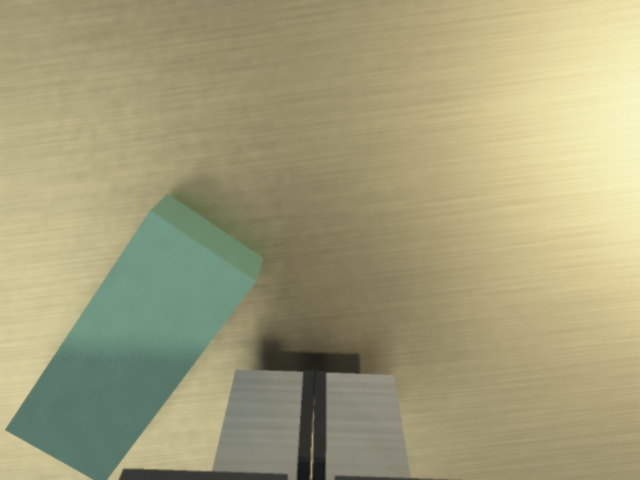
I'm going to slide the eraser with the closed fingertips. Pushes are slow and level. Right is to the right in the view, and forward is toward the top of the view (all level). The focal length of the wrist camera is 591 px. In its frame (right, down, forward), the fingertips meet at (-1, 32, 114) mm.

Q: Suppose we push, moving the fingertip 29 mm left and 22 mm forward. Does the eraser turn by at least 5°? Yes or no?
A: Yes
